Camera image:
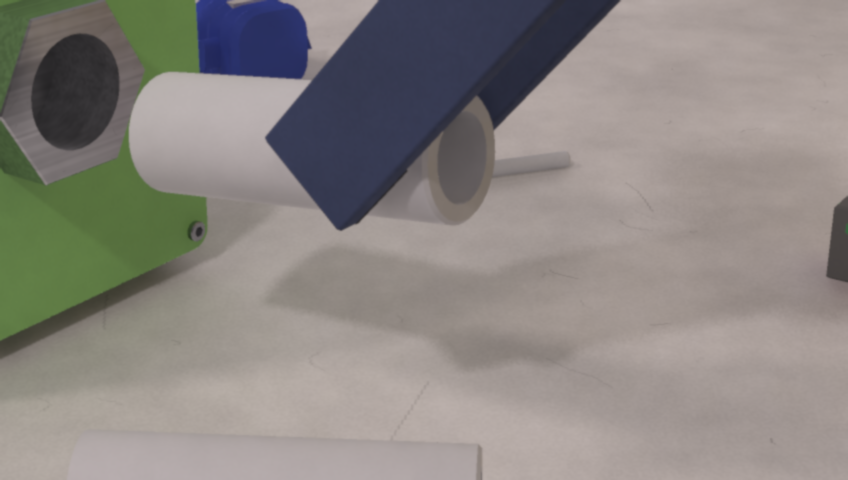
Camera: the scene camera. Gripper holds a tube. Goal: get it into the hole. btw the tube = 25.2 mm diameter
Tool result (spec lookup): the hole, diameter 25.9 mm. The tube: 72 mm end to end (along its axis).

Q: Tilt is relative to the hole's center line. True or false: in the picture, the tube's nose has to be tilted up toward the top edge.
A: True

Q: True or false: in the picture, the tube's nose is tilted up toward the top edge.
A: False

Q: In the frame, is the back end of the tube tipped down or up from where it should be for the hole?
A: up

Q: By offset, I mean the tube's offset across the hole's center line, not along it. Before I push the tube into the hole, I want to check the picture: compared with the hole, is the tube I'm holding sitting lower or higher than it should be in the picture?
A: lower

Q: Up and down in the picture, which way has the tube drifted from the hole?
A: Down

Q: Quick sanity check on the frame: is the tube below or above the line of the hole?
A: Below

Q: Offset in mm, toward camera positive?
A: -1.3 mm

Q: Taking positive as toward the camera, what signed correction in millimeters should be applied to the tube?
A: +1.3 mm

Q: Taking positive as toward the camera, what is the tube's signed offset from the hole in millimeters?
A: -1.3 mm
